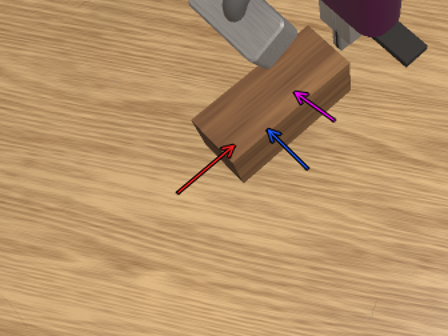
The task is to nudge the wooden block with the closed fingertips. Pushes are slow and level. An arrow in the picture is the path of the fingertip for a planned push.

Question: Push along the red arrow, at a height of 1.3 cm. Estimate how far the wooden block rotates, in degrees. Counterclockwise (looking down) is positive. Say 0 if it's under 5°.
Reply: 0
